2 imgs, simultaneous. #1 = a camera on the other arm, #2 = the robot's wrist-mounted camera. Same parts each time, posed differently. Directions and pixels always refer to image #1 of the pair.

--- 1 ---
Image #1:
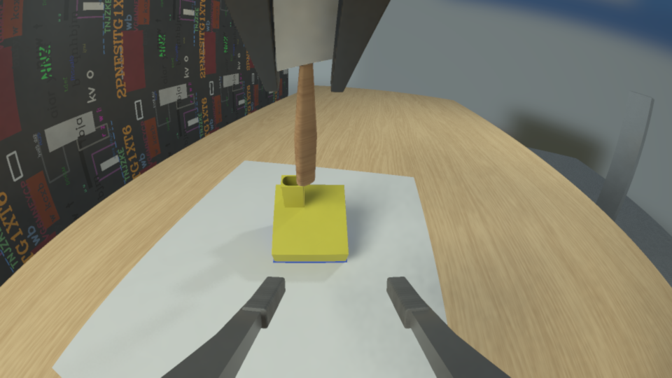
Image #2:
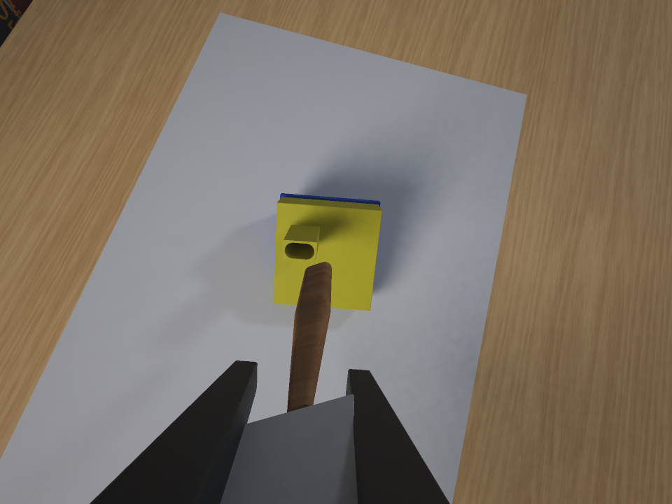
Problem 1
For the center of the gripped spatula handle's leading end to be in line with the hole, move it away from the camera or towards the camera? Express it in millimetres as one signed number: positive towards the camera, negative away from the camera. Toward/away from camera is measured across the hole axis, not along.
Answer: -7.4
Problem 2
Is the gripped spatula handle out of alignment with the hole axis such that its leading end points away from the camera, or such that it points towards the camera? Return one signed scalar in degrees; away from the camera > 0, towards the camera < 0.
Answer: 0
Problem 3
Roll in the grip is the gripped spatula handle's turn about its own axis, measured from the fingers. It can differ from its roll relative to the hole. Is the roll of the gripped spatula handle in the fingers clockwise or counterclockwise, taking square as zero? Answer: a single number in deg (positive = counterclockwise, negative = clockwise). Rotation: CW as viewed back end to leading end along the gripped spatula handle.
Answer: 24
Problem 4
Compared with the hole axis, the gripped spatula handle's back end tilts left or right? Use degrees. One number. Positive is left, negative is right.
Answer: 0
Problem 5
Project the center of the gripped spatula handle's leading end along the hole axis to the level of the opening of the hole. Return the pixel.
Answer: (306, 187)

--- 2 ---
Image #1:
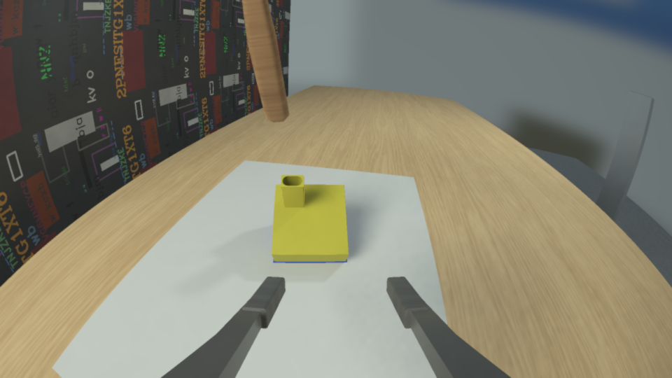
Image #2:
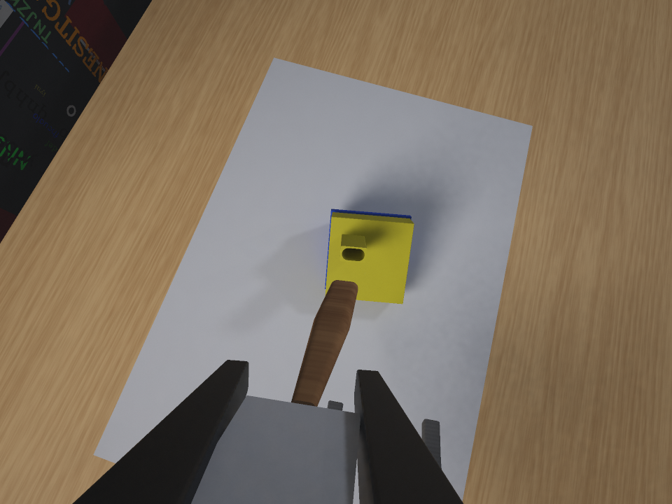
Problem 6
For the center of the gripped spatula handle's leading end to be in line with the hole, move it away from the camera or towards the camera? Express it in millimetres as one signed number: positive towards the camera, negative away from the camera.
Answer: 2.8
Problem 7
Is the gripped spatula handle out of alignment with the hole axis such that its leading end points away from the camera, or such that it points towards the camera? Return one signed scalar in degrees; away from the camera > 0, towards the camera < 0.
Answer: -5
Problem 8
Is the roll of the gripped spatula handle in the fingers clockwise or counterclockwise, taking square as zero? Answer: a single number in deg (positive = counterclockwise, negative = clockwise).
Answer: 0
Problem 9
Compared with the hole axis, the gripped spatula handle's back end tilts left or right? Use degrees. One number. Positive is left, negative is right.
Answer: 5
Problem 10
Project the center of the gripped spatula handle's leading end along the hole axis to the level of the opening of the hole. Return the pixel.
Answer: (285, 178)

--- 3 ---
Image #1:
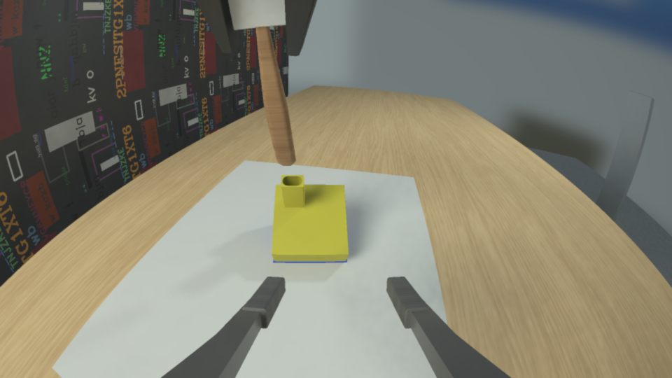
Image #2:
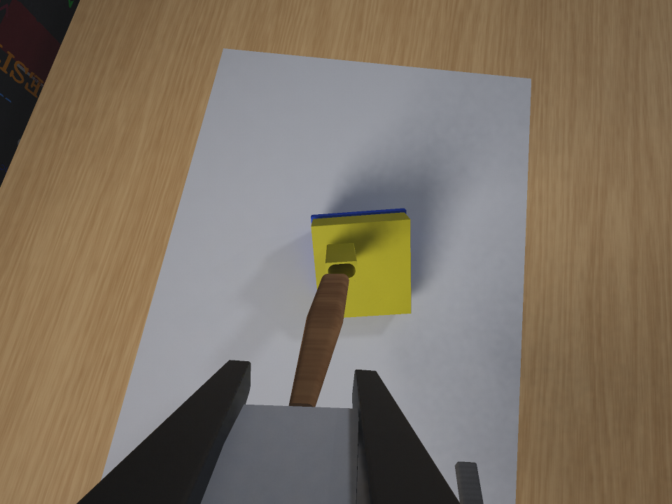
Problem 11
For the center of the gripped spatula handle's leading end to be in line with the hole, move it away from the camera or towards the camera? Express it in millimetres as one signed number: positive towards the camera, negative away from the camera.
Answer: 4.1
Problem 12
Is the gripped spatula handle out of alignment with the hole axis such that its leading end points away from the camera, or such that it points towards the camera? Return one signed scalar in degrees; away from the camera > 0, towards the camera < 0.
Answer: -5
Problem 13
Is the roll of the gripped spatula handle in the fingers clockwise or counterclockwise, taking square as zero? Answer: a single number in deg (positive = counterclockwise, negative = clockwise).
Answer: 6
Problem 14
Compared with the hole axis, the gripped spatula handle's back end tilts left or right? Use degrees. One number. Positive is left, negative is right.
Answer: 4
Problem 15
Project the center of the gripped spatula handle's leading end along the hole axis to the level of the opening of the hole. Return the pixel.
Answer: (288, 177)

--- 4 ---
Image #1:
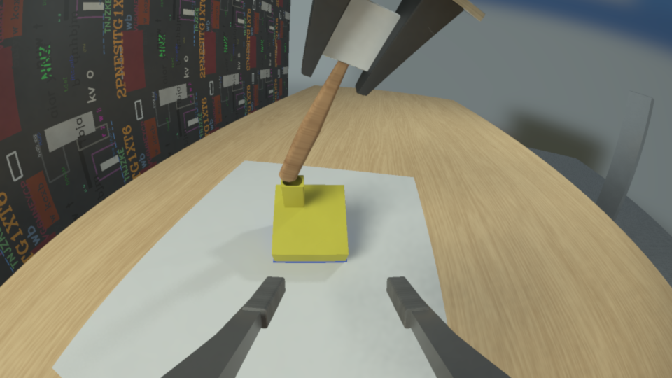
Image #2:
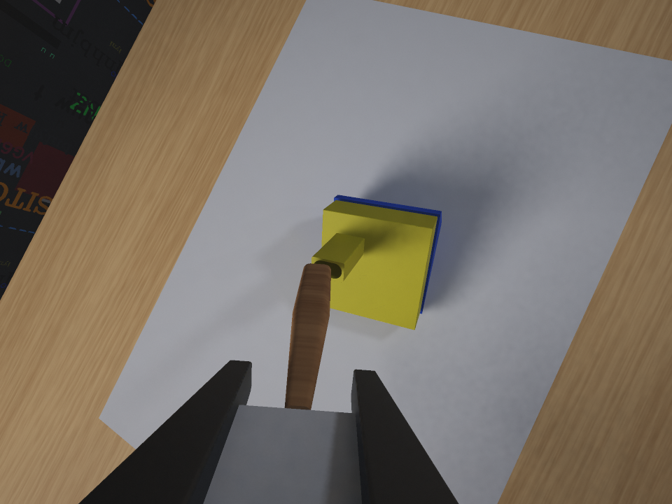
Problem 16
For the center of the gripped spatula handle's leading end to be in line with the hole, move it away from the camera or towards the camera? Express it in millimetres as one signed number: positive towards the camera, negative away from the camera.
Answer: 1.2
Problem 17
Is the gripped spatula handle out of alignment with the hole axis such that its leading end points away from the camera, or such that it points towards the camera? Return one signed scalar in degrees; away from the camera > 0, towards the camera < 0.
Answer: -6
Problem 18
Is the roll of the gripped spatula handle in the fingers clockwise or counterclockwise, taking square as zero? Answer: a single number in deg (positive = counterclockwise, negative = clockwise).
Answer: 0
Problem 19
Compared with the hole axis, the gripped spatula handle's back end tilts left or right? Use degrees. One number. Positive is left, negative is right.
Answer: -21
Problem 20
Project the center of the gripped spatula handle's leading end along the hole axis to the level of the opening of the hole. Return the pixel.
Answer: (286, 180)

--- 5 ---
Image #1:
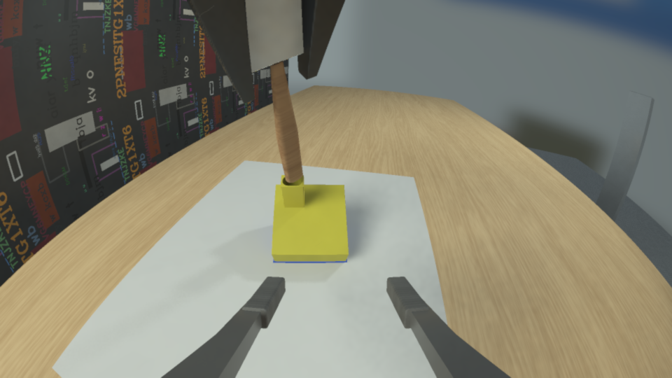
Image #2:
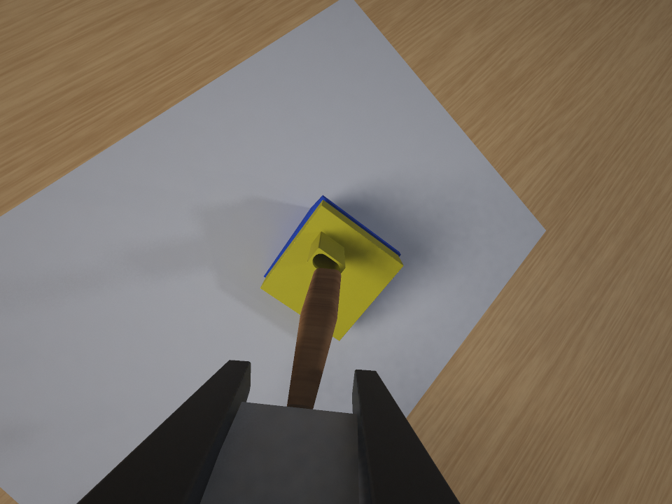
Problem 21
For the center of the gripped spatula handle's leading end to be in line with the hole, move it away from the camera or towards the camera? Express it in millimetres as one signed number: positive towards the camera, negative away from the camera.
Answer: -1.7
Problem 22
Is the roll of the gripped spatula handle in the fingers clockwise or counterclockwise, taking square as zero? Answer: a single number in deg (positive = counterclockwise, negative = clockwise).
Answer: 0
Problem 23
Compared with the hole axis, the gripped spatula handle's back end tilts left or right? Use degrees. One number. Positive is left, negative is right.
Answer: 3
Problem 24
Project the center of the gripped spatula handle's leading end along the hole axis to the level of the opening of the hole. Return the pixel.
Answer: (295, 182)

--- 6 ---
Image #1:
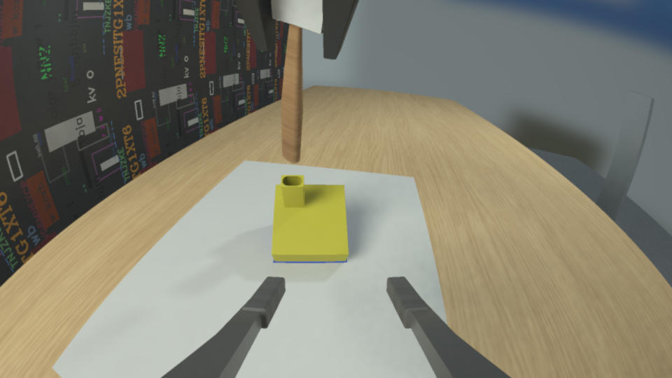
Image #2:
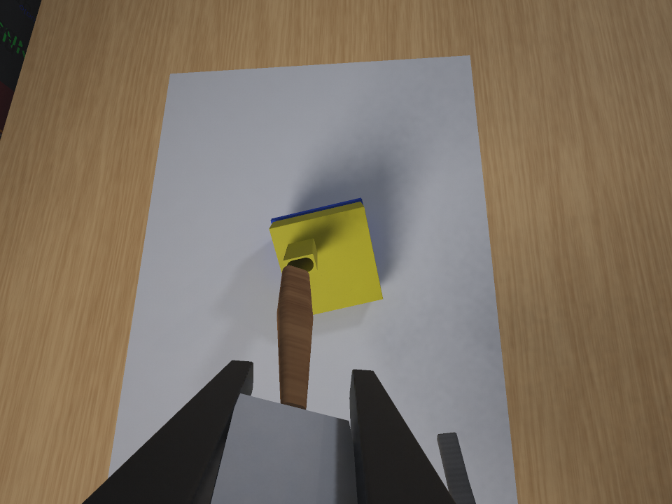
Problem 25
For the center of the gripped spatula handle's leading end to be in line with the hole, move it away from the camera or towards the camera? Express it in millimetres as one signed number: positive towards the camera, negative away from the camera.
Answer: 4.7
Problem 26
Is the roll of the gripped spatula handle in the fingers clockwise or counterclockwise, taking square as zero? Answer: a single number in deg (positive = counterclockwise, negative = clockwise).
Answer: -16
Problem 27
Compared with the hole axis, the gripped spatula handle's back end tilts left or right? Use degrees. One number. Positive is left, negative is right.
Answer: -3
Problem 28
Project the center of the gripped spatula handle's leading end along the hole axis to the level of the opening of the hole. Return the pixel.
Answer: (292, 176)
